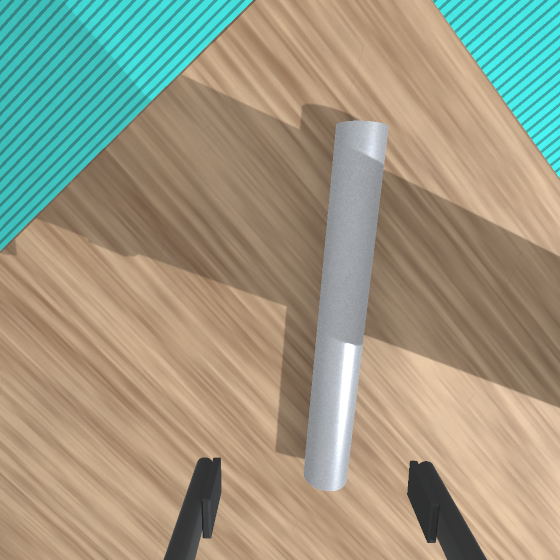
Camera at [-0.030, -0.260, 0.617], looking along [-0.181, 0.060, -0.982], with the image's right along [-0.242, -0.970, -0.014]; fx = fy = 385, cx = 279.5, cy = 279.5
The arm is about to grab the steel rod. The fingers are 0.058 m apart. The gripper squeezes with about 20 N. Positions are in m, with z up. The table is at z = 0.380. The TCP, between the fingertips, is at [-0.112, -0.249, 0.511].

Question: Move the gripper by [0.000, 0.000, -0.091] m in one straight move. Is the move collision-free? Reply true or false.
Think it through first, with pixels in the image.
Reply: Path of the gripper's tip: [314, 475] to [302, 359]
Height above the table: 0.131 m to 0.039 m
Nothing is in the way.
Answer: true

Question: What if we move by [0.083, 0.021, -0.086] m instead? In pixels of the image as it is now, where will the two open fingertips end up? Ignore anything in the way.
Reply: [163, 219] and [280, 220]

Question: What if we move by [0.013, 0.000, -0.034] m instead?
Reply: [226, 385] and [374, 387]
